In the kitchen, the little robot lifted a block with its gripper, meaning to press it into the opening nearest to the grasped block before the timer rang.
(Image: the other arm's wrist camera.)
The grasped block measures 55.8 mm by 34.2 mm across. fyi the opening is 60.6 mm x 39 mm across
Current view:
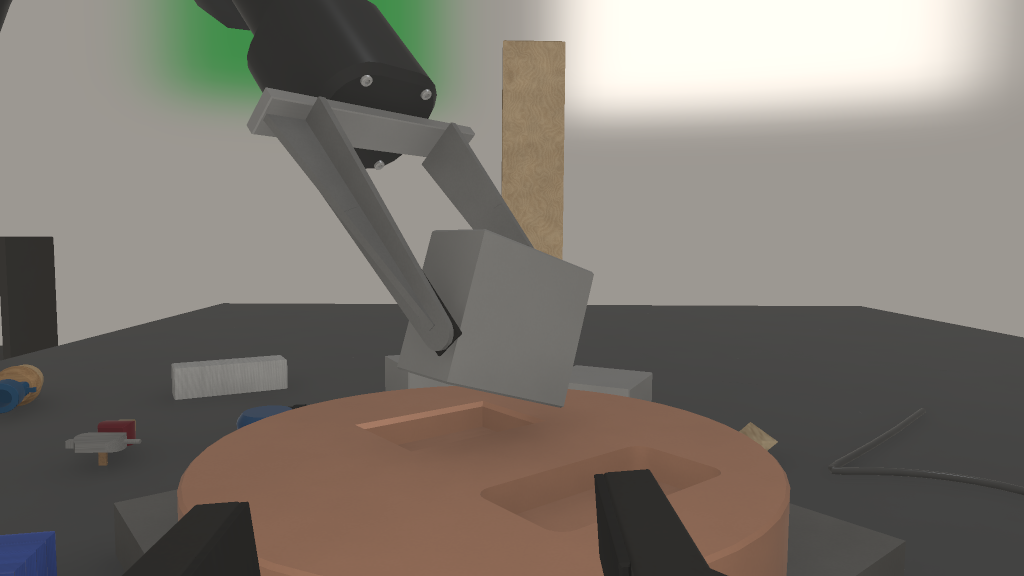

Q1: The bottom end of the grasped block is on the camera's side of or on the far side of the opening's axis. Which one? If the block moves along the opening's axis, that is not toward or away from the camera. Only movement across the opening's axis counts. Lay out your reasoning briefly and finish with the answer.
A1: Leading end at [481, 388], opening at [452, 422]
Gap along the axis ≈ 18.0 mm
Pushed straight in, it lands at [480, 435]
Its miss has a component of 12.9 px towards the camera
Scale that way ≈ 0.72 px/mm
Offset = 12.9 / 0.72 = 17.9 mm
Final answer: camera's side
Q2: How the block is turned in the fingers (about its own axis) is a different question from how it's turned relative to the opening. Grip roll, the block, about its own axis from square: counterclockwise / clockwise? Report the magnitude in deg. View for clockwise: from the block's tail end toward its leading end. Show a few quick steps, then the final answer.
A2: Across its leading end, its midline runs from [421, 376] to [533, 400]
Square in the fingers, that would run from [433, 379] to [521, 396]
So it's rolled about 14° clockwise
Final answer: clockwise, 14°
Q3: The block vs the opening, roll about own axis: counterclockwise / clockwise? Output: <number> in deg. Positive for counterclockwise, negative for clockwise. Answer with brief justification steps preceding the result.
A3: Across its leading end, its midline runs from [421, 376] to [533, 400]
Matched to the opening, that would run from [422, 376] to [532, 399]
So it's rolled about 1° clockwise
Final answer: -1
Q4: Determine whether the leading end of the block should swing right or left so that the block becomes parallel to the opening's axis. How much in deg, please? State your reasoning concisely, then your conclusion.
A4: Leading end at [481, 388]
50 mm back along its center line: [511, 262]
If it were straight, that would be at [481, 257]
The difference has a component of 31.3 px right
At about 2.62 px/mm, that's 31.3 / 2.62 = 11.9 mm
Its tail end leans asin(11.9 / 50) = 14° that way, so its leading end points left
Final answer: right, 14°
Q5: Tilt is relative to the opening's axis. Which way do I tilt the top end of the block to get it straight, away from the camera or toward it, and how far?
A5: Toward the camera, 10 degrees
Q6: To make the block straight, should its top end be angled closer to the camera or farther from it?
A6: It should be angled closer to the camera.
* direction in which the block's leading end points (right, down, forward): [-0.23, 0.96, -0.12]
